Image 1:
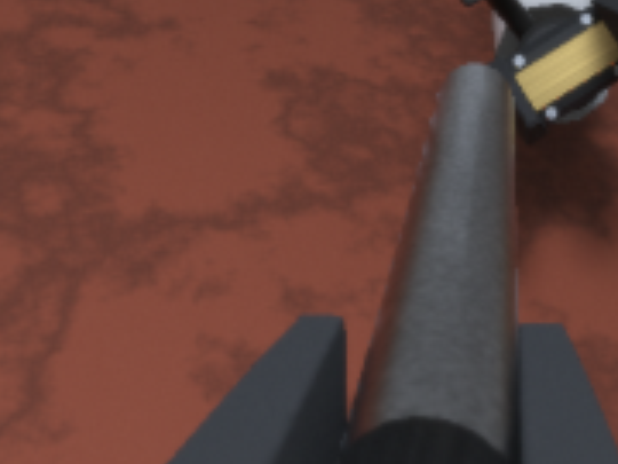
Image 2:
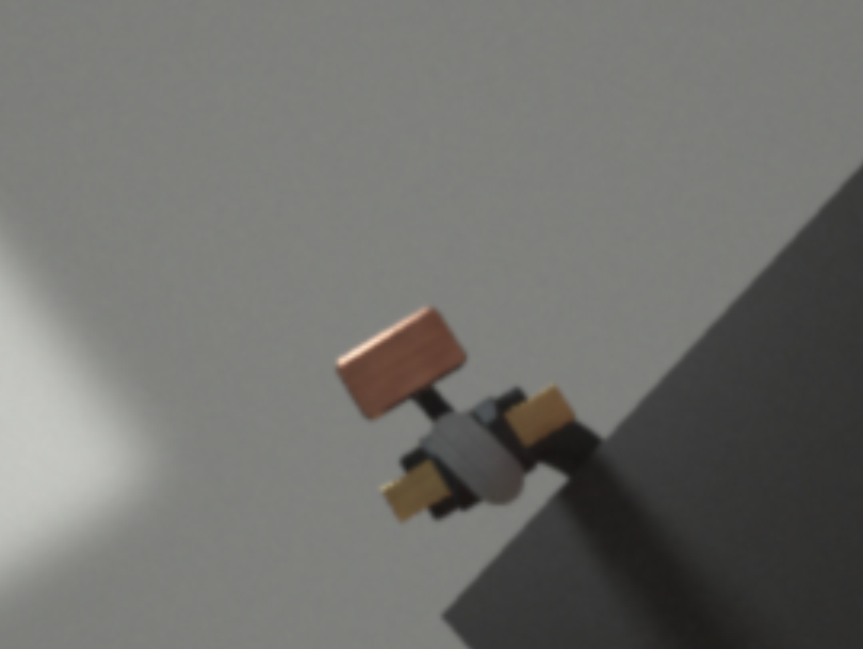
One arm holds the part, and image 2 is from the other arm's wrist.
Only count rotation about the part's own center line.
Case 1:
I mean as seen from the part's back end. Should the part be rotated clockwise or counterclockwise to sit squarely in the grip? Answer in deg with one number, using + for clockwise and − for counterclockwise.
-14
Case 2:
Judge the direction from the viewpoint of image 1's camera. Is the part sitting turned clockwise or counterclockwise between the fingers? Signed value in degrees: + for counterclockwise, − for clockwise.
-14
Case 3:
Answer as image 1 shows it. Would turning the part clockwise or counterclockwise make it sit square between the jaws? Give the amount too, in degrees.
Counterclockwise, 14 deg
